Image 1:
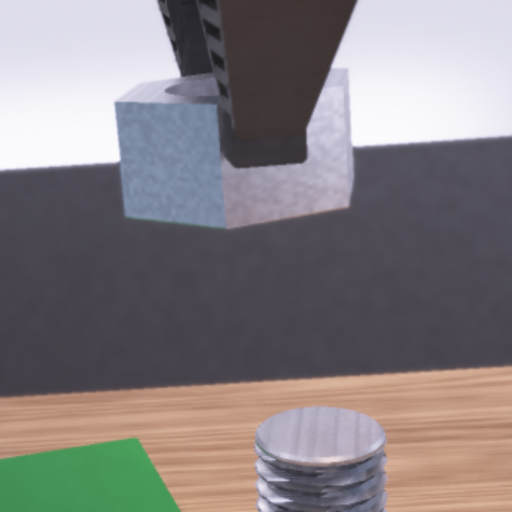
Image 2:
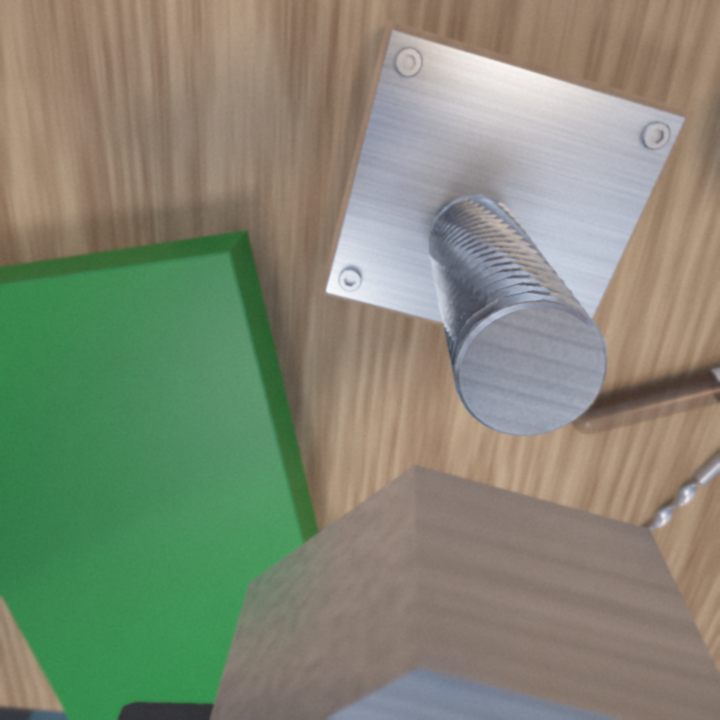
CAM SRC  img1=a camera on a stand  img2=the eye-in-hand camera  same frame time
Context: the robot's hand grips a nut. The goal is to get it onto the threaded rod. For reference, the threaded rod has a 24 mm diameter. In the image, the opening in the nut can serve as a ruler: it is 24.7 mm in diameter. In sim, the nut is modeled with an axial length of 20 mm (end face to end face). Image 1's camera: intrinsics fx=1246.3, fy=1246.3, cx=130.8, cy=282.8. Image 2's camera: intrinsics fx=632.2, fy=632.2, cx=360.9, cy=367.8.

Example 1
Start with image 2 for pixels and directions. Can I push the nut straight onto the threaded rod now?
No. Move the nut 16.4 mm right and 5.3 mm toward the camera. Then slide it straight on.

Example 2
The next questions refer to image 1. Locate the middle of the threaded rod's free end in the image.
[319, 430]

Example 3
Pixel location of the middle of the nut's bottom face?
[242, 198]

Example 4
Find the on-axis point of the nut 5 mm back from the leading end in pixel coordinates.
[240, 170]

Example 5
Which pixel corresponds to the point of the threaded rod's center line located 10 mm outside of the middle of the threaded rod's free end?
[318, 378]

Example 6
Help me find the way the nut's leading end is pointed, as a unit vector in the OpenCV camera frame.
[0.10, 0.96, 0.28]

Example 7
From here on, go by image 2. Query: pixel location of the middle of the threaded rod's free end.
[531, 374]

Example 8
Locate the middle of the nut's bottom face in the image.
[458, 633]

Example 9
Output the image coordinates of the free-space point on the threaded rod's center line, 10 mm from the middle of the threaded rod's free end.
[545, 407]

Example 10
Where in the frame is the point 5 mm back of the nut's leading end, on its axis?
[462, 676]

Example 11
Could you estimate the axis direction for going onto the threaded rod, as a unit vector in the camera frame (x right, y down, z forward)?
[0.04, -0.45, 0.89]

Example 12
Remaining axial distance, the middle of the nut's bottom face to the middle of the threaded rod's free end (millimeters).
40.2 mm

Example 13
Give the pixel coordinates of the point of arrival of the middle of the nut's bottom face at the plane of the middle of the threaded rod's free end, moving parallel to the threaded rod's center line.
[435, 427]

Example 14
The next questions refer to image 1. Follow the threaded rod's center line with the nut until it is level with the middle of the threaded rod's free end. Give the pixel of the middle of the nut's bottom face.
[251, 405]

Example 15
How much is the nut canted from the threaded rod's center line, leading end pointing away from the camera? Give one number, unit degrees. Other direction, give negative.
-1

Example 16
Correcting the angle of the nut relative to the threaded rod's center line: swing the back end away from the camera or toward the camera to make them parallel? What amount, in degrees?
1 degree toward

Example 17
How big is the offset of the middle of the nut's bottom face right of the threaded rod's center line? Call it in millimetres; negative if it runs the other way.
-12.2

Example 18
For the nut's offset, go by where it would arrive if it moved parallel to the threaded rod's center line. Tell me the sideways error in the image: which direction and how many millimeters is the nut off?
Left, 12.2 mm

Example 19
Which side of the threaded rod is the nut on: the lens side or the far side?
the far side

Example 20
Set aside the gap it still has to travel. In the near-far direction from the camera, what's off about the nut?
It's too far from the camera.
